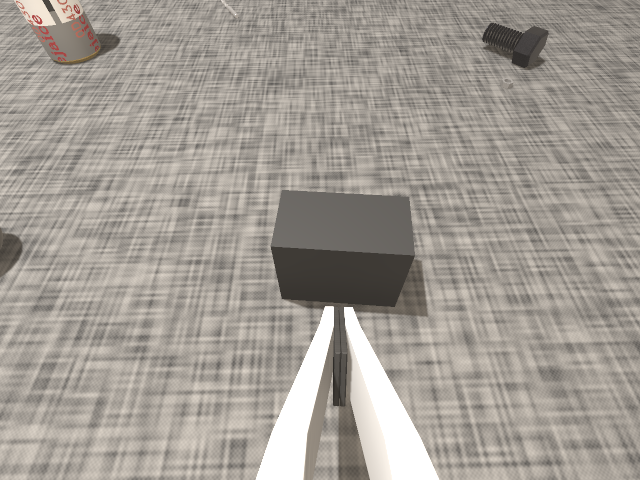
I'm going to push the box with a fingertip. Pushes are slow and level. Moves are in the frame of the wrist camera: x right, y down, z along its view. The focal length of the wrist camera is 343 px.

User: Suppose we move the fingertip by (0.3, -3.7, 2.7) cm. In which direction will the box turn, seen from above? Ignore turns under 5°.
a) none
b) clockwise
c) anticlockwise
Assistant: a
